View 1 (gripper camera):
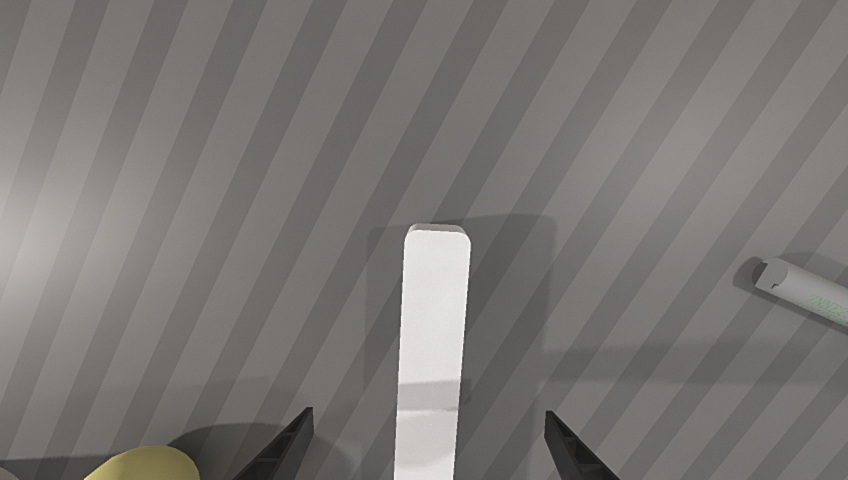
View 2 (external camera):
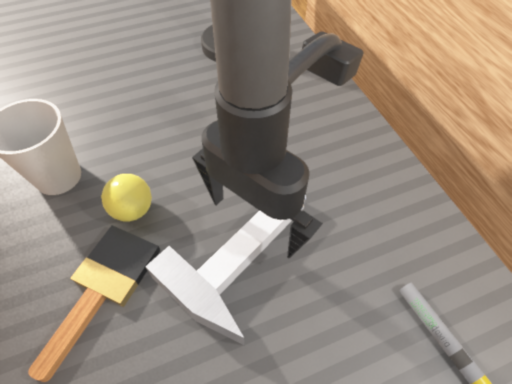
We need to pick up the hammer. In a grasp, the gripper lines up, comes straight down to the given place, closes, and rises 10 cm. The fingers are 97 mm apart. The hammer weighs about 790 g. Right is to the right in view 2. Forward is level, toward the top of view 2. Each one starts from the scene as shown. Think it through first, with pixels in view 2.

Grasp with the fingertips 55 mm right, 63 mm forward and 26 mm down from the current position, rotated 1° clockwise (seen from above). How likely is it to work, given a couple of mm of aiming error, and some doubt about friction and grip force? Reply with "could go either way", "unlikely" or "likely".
Open fingertips: (268, 171) and (333, 213)
Their height above the table: 12 mm
Way in: clear.
The fingers overlap it by 11 mm from their tips.
They meet a corner or a slope.
That's too steep for friction to hold.
Answer: unlikely

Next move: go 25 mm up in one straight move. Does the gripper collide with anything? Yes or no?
Path of the gripper's tip: (253, 226) to (253, 214)
Height above the table: 38 mm to 63 mm
Nothing is in the way.
Answer: No

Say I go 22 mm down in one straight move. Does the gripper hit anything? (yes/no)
Path of the gripper's tip: (253, 226) to (253, 236)
Height above the table: 38 mm to 16 mm
Nothing is in the way.
Answer: no
